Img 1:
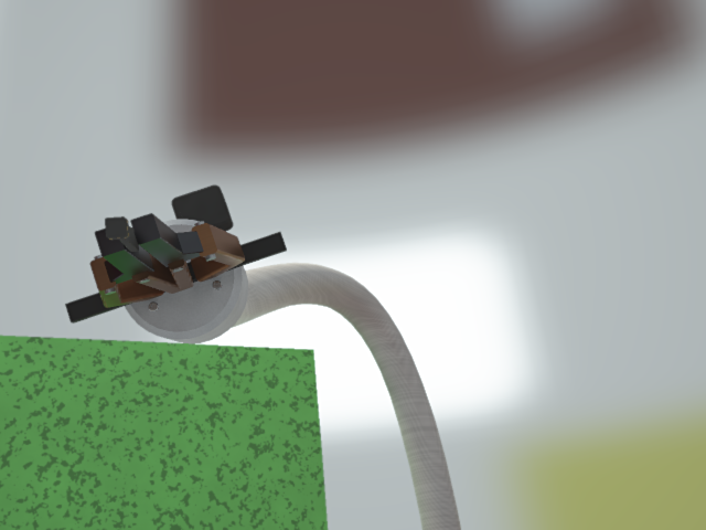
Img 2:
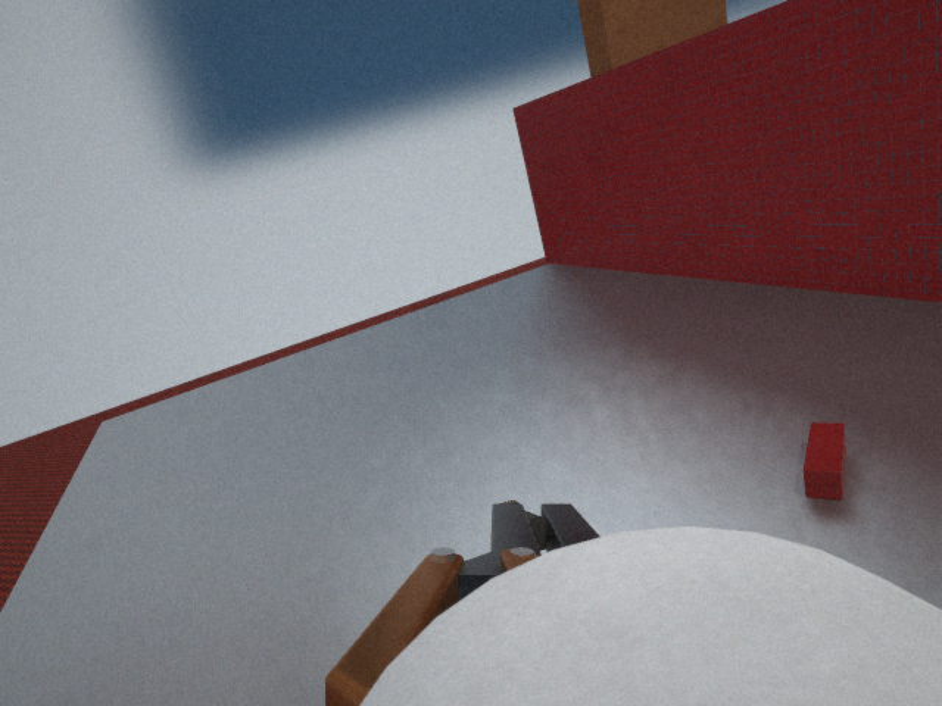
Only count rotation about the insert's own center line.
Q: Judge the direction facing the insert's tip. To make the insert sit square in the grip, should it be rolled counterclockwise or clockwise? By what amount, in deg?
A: Counterclockwise, 14 degrees

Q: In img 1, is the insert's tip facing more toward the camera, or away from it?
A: Toward

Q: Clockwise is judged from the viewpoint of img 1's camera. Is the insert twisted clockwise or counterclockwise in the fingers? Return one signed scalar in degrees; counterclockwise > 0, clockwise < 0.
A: -14
